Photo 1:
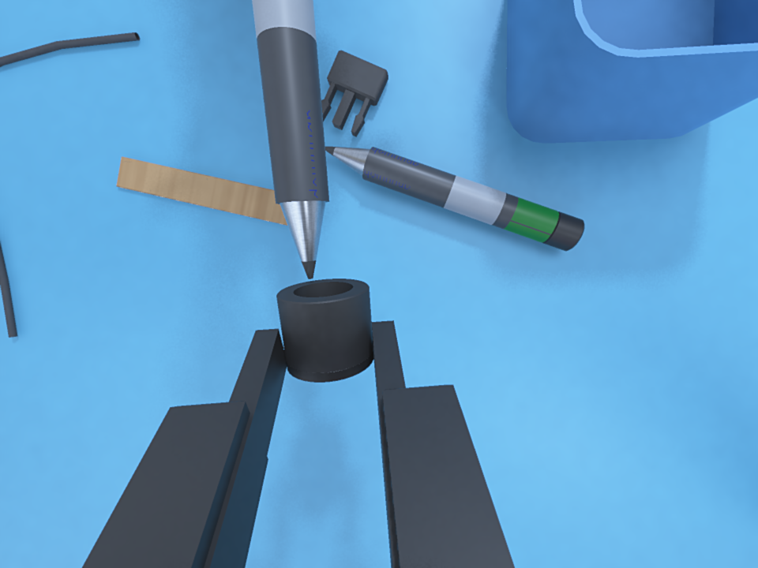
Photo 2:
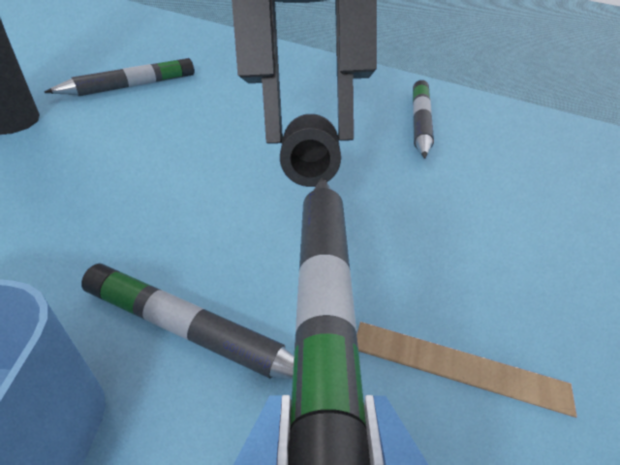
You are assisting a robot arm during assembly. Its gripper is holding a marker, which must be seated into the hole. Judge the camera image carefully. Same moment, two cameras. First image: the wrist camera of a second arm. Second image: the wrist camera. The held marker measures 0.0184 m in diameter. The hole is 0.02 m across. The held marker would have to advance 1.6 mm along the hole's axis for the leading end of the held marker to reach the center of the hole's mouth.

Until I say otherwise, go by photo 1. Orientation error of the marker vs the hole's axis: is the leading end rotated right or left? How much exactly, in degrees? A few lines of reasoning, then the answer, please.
Leading end at (310, 278)
50 mm back along its center line: (296, 131)
If it were straight, that would be at (293, 129)
The difference has a component of 2.6 px right
At about 3.11 px/mm, that's 2.6 / 3.11 = 0.8 mm
Its rear end leans asin(0.8 / 50) = 1° that way, so its leading end points left
Answer: Left, 1°

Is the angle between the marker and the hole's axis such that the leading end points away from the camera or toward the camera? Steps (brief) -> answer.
If it were straight, the marker would be seen about 78° from end-on
It's seen about 81° from end-on
Its rear end leans 81 - 78 = 3° away from the camera, so its leading end points toward the camera
Answer: Toward

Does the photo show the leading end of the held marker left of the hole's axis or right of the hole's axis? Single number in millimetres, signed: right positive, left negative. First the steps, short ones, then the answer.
Leading end at (310, 278), hole at (323, 288)
Gap along the axis ≈ 1.6 mm
Pushed straight in, it lands at (311, 282)
Its miss has a component of 11.8 px left
Scale that way ≈ 2.88 px/mm
Offset = 11.8 / 2.88 = 4.1 mm
Answer: -4.1

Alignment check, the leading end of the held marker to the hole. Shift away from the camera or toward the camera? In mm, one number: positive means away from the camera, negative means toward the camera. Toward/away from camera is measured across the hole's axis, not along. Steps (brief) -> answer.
Photo 1: leading end at (310, 278), hole at (323, 288)
Photo 2: leading end at (322, 179), hole at (310, 159)
Let g be the gap along the axis, d the offset away from photo 1's camera, and s the offset to the right in photo 1
s ≈ -4.1 mm
In photo 1 it looks 4.2 mm out along the axis: 0.97 g + 0.24 d = 4.2
In photo 2 it looks 9.9 mm out along the axis: 0.36 g + 0.91 d + 0.2 s = 9.9
Solving: g = 1.6 mm, d = 11.2 mm
Answer: -11.2
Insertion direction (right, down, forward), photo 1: [0.06, 0.96, 0.27]
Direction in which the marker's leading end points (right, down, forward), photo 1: [0.05, 0.97, 0.22]
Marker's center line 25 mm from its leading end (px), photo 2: (323, 203)
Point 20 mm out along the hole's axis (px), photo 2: (310, 174)
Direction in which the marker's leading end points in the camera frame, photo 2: [0.01, -0.57, 0.82]
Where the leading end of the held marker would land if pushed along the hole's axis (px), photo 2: (322, 178)

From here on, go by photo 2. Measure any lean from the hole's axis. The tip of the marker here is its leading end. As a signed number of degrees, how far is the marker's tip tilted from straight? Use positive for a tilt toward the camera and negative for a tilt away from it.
+3°

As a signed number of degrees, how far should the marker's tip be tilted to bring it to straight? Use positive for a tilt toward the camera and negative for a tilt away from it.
-3°
